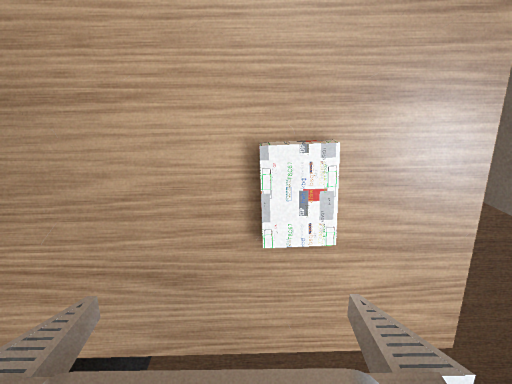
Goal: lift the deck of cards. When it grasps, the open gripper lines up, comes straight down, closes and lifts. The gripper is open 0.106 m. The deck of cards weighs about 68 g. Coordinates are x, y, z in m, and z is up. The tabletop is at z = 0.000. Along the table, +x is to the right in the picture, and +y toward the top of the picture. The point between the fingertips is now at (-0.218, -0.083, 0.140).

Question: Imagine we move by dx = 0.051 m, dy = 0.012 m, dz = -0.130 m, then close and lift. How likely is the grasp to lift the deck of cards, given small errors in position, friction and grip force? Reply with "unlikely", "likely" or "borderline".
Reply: likely
